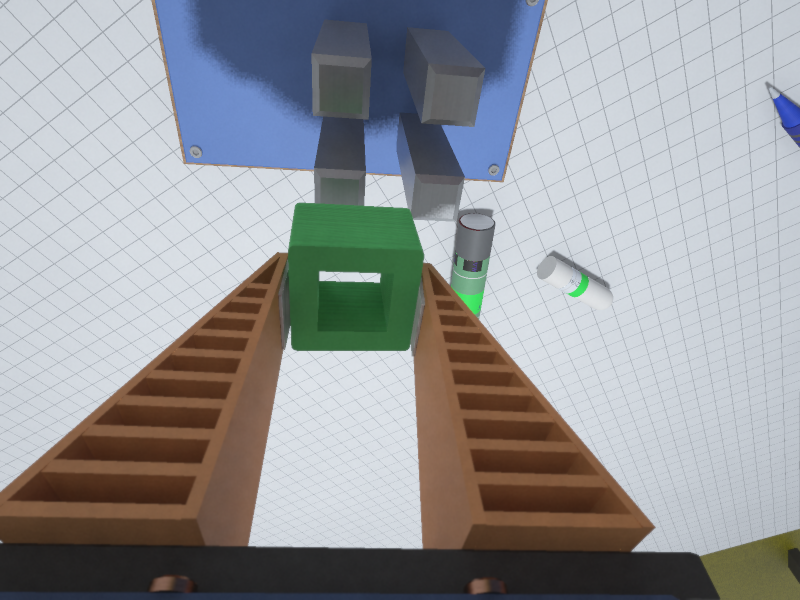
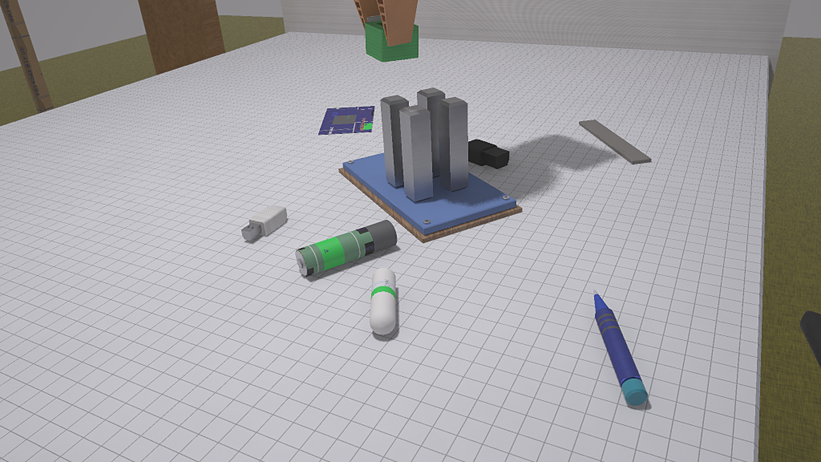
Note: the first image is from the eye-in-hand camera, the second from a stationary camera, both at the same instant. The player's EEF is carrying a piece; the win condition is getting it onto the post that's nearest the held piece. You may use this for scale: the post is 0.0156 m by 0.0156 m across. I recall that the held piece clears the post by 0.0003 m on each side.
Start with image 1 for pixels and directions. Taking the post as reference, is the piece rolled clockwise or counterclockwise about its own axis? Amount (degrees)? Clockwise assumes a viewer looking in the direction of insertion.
Clockwise, 1°
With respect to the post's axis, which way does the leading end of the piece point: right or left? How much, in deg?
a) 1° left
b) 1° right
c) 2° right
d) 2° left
d
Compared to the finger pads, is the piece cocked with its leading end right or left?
Left
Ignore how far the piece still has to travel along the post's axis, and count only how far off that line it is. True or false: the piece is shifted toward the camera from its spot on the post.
False
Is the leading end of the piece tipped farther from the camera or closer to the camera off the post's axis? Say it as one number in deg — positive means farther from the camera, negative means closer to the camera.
2
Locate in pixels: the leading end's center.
[351, 255]
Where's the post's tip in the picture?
[339, 196]
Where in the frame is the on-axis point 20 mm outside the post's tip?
[337, 228]
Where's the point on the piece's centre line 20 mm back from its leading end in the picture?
[354, 300]
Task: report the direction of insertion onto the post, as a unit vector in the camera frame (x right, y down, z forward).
[-0.07, -0.62, 0.78]
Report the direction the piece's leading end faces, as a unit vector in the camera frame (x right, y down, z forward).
[-0.11, -0.59, 0.80]
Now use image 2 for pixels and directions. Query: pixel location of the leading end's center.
[391, 55]
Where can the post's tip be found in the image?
[394, 98]
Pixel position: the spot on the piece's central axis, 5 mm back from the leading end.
[391, 48]
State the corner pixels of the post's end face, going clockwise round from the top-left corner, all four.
[383, 97], [397, 94], [404, 98], [390, 101]
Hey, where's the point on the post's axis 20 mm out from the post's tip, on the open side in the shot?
[392, 70]
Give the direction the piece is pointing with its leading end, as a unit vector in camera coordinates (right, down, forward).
[0.00, 0.87, 0.49]
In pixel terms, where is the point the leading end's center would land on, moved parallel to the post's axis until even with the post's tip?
[394, 99]
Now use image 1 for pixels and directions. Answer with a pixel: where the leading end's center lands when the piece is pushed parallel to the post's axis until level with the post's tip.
[351, 201]
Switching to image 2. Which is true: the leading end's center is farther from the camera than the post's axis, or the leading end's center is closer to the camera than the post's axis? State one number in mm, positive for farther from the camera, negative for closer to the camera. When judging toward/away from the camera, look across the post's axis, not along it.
-4
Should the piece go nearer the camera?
No
